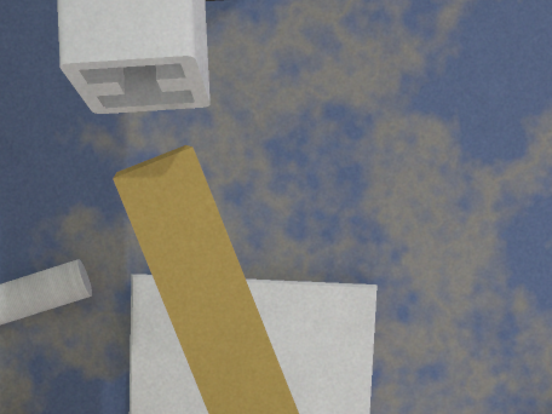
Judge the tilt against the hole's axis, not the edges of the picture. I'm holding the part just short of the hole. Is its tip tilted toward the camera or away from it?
Toward the camera.
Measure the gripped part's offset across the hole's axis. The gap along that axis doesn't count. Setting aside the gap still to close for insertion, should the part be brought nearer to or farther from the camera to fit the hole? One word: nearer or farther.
nearer
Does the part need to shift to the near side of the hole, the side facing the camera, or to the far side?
near
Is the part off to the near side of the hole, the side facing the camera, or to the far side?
far
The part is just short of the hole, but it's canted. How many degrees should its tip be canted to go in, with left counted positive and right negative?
-19°
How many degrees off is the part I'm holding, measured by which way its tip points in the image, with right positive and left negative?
-19°
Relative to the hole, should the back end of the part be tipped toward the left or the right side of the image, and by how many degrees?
Toward the left side, 19 degrees
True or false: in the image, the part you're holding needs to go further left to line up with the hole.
True
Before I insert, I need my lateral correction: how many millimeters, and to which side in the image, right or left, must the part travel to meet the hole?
2 mm, left
